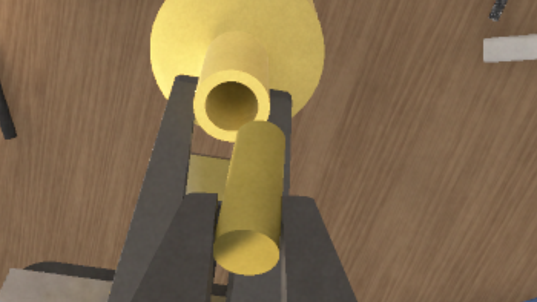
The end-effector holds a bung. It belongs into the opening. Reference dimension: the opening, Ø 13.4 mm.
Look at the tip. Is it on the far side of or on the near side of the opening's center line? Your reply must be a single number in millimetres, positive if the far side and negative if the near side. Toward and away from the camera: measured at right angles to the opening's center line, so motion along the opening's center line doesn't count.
3.0
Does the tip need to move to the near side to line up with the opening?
yes
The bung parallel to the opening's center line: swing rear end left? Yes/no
no
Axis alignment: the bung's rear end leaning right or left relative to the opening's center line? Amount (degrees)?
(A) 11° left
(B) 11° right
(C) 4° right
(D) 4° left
D
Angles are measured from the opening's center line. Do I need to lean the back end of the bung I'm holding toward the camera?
Yes.
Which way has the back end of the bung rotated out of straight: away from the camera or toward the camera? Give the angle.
Away from the camera, 15°
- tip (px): (260, 140)
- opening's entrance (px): (231, 106)
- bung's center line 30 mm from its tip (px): (248, 232)
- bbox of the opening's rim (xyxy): [204, 81, 258, 131]
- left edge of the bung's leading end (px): (235, 137)
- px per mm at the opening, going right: 4.0
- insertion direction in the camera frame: [-0.01, -0.45, 0.89]
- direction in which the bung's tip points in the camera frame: [0.07, -0.66, 0.75]
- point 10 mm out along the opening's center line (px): (230, 121)
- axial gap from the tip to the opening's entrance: 12.9 mm
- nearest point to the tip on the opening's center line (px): (229, 126)
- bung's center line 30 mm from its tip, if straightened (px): (260, 202)
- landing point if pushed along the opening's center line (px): (260, 119)
